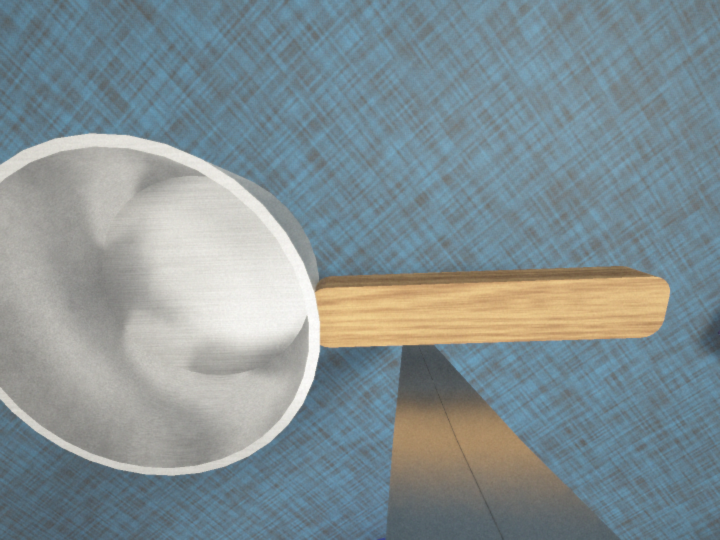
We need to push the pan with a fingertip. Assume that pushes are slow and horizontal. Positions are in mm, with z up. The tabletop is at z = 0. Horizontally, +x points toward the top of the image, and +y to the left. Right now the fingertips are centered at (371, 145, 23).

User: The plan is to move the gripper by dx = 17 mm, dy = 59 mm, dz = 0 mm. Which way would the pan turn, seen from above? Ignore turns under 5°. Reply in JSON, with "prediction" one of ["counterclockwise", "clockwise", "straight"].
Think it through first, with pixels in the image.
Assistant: The push goes from (416, 349) to (282, 313).
In the image, it goes mostly left.
The center of mass is at (209, 295).
The push's line passes through the center of mass.
Pushing left, through the center of mass, slides it with almost no turn.
Answer: {"prediction": "straight"}
